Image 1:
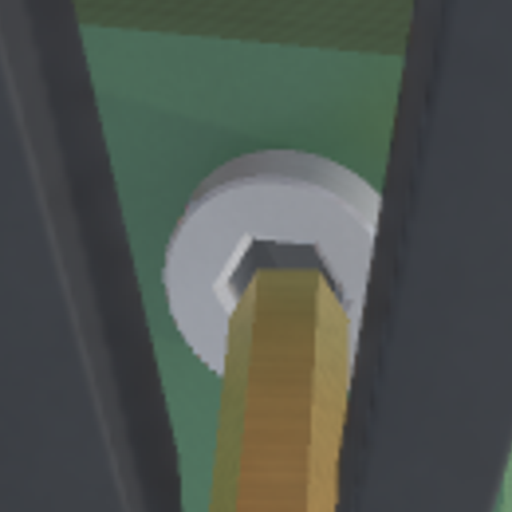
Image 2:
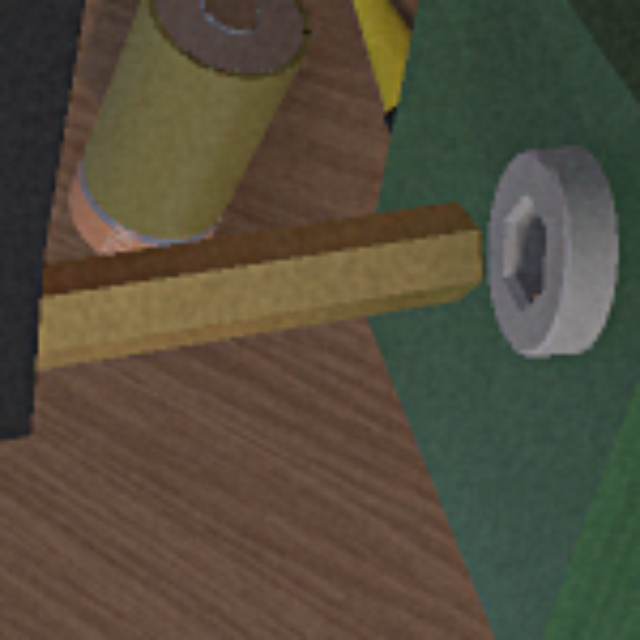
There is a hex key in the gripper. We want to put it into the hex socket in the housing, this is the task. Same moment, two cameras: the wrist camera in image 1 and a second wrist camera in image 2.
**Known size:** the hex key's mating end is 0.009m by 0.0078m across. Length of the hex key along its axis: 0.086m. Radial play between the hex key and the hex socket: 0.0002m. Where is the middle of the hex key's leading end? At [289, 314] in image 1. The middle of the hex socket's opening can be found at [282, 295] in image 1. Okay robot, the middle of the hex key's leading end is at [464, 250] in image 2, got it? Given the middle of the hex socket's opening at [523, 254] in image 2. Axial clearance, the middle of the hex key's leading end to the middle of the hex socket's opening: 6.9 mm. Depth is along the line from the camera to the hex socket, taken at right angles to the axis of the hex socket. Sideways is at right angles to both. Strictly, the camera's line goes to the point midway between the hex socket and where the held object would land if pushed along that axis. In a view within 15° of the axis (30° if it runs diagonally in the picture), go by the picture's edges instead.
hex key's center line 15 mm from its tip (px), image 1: [282, 421]
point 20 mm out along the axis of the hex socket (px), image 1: [224, 432]
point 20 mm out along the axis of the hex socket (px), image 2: [315, 264]
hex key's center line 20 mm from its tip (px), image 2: [260, 282]
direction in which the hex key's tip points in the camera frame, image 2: [0.96, -0.18, 0.22]
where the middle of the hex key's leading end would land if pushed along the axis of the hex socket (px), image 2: [537, 246]
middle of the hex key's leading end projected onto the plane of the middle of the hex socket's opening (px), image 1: [308, 270]
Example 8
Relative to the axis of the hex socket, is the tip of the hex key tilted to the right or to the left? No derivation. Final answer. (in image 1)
left
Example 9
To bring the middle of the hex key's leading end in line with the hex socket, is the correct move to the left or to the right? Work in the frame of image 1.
left
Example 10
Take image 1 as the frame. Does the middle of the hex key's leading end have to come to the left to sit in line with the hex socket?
yes
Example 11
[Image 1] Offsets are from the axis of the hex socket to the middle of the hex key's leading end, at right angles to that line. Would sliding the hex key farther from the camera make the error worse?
No
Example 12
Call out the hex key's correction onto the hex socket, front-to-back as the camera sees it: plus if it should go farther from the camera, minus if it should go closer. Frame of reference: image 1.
+2.9 mm
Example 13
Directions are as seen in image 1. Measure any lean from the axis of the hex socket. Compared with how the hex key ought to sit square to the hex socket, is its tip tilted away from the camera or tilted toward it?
Away from the camera
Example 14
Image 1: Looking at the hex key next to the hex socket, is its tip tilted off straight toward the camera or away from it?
Its tip is tilted off away from the camera.
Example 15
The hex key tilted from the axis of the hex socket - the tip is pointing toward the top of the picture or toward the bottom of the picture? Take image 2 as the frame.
up
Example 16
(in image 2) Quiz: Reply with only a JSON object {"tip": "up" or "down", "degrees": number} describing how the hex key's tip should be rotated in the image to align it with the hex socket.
{"tip": "down", "degrees": 5.6}
